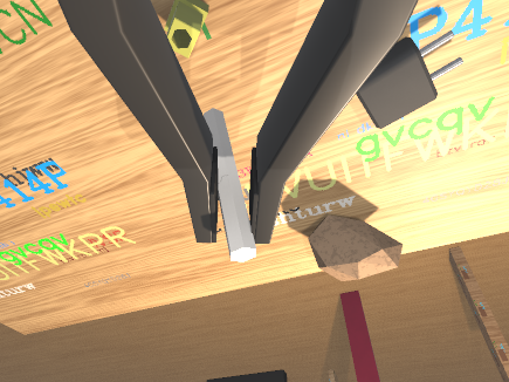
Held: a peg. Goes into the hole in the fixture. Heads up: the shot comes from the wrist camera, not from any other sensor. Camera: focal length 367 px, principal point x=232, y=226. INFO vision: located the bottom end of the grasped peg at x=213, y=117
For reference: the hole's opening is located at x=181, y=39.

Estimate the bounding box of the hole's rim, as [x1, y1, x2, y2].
[171, 29, 191, 48]

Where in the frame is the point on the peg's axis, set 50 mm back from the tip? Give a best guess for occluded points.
x=234, y=213

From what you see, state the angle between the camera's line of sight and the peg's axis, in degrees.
39°

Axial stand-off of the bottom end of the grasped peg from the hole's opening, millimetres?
62 mm

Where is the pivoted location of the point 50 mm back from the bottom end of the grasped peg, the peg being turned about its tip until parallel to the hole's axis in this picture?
x=205, y=206

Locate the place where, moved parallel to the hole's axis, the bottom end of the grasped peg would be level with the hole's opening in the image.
x=218, y=49

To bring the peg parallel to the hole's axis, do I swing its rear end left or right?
left

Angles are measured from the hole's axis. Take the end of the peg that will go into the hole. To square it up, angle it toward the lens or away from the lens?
Away from the lens

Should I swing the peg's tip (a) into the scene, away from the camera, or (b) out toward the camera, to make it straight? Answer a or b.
a
